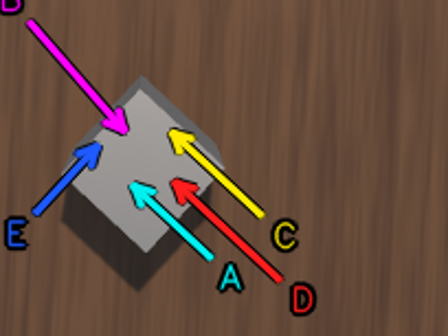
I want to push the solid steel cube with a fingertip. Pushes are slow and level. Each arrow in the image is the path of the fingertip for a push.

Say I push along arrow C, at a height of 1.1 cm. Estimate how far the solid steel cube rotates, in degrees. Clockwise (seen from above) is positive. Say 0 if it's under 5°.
-47
